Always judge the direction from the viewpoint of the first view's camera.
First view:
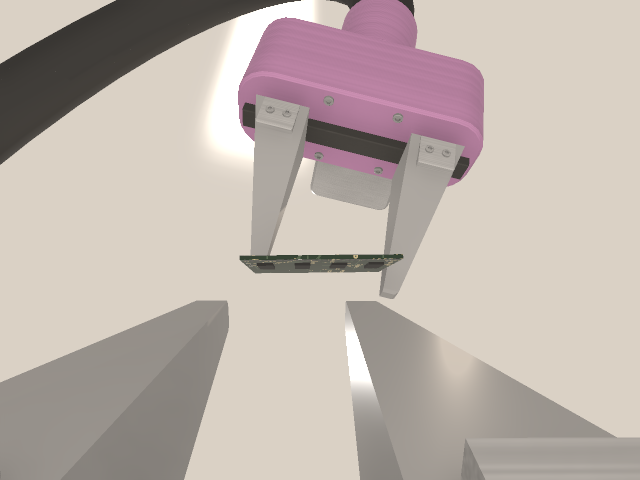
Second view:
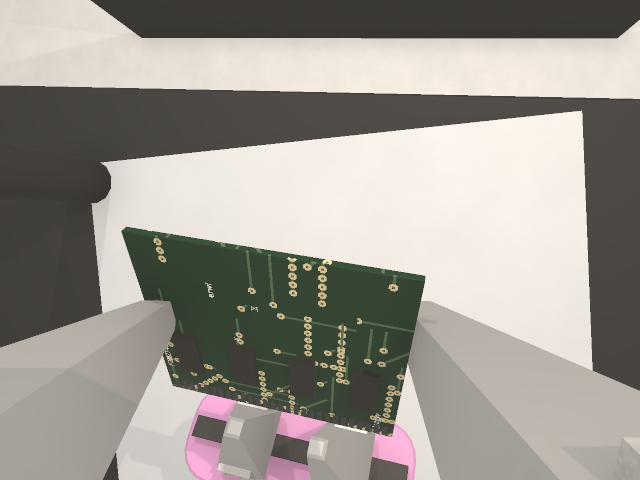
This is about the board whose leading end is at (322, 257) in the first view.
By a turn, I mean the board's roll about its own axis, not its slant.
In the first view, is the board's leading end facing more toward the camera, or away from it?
Toward
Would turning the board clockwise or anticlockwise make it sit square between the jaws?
Clockwise
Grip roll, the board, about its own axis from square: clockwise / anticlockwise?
Anticlockwise
